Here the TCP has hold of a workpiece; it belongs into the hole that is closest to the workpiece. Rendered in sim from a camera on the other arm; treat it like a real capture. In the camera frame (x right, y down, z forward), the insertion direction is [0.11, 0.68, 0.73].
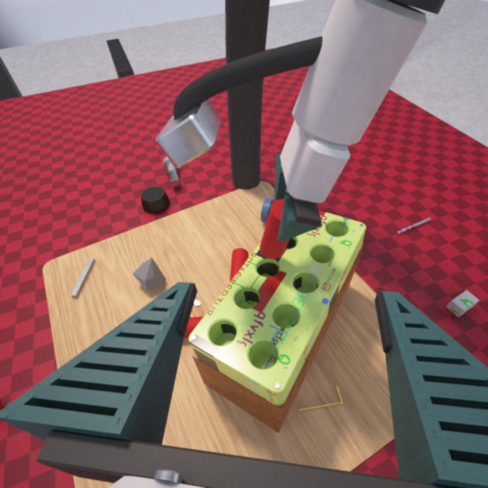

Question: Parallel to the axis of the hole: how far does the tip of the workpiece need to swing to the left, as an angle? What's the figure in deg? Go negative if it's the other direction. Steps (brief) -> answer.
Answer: Tip at [271, 248]
30 mm back along its center line: [278, 231]
If it were straight, that would be at [270, 227]
The difference has a component of 7.5 px to the right
At about 1.07 px/mm, that's 7.5 / 1.07 = 7.0 mm
Its tail end leans asin(7.0 / 30) = 13° that way, so its tip points to the left
So: -13
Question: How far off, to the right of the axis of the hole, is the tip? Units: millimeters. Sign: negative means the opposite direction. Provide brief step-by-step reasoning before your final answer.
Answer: Tip at [271, 248], hole at [268, 266]
Gap along the axis ≈ 19.8 mm
Pushed straight in, it lands at [272, 261]
Its miss has a component of 5.0 px to the right
Scale that way ≈ 0.96 px/mm
Offset = 5.0 / 0.96 = 5.2 mm
So: 5.2
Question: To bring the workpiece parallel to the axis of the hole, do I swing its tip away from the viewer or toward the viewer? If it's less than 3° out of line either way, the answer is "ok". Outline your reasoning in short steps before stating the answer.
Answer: Tip at [271, 248]
30 mm back along its center line: [278, 231]
If it were straight, that would be at [270, 227]
The difference has a component of 3.6 px toward the viewer
At about 0.74 px/mm, that's 3.6 / 0.74 = 4.9 mm
Its tail end leans asin(4.9 / 30) = 9° that way, so its tip points away from the viewer
So: toward
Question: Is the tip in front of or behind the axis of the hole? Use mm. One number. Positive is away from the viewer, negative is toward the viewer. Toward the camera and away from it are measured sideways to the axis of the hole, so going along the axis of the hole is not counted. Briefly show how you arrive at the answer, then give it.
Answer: Tip at [271, 248], hole at [268, 266]
Gap along the axis ≈ 19.8 mm
Pushed straight in, it lands at [272, 261]
Its miss has a component of 4.9 px away from the viewer
Scale that way ≈ 0.73 px/mm
Offset = 4.9 / 0.73 = 6.7 mm
So: 6.7
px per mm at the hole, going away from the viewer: 0.7
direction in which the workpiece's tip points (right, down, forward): [-0.13, 0.55, 0.83]
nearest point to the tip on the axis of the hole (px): [266, 254]
